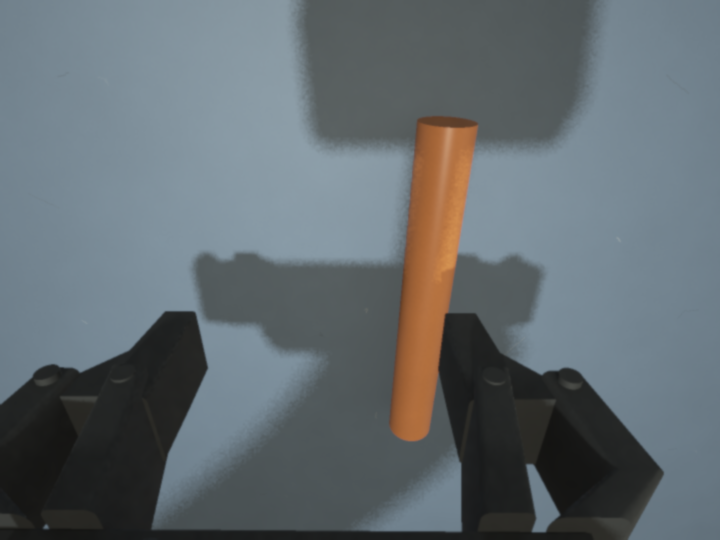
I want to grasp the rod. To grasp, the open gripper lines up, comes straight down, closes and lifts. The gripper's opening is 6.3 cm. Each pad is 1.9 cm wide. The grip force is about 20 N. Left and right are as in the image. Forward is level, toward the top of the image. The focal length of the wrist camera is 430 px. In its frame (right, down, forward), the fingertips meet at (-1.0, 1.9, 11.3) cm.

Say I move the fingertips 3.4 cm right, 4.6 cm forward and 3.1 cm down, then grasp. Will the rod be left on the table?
Yes

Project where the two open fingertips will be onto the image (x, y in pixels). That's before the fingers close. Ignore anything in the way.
(331, 136) and (562, 138)

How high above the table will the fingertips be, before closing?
1.6 cm
